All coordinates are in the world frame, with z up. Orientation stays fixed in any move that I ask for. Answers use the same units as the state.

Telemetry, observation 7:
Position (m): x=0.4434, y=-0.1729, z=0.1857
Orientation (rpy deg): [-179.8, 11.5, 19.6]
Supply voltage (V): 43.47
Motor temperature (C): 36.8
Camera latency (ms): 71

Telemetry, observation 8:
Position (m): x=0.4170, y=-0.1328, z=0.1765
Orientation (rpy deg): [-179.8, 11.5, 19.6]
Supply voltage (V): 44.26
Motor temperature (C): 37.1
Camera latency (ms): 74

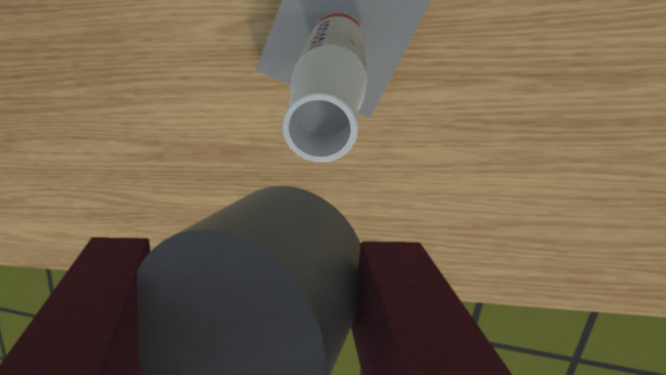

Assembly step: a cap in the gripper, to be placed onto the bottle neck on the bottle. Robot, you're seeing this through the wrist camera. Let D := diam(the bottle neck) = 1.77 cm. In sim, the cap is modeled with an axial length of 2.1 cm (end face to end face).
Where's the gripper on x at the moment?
0.4170 m

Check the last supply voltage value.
44.26 V

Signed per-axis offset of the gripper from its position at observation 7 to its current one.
x=-0.0264, y=0.0401, z=-0.0092
